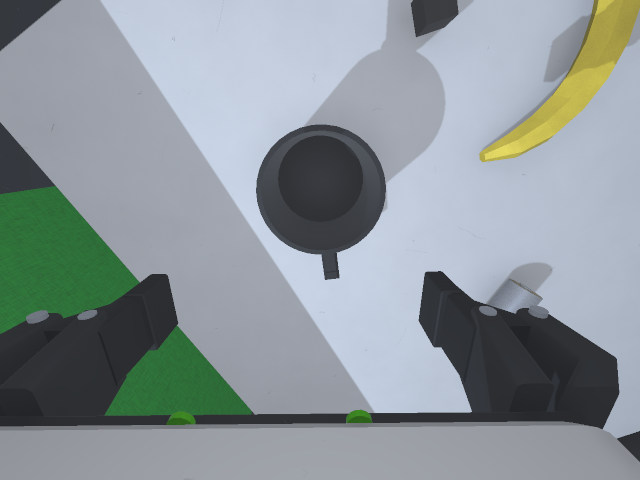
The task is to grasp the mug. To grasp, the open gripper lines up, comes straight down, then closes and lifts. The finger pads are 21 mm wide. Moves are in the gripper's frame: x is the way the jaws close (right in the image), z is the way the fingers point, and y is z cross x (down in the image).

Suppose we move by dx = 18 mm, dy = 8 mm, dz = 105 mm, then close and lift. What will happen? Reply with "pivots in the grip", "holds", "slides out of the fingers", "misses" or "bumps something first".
holds

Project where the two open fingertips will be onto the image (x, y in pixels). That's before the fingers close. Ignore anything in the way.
(265, 236) and (395, 235)
